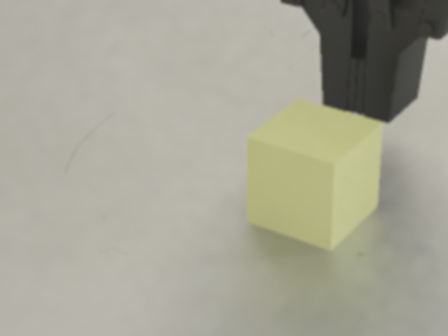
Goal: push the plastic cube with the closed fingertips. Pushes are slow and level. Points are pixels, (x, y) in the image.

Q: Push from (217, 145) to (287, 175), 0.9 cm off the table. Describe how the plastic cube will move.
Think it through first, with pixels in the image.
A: In the image, it goes mostly right.
The center of mass is at (314, 172). Projected to the push's height, it's at (313, 187).
The push's line passes through the center of mass.
Pushing right, through the center of mass, slides it with almost no turn.
Answer: It slides along with almost no turn.
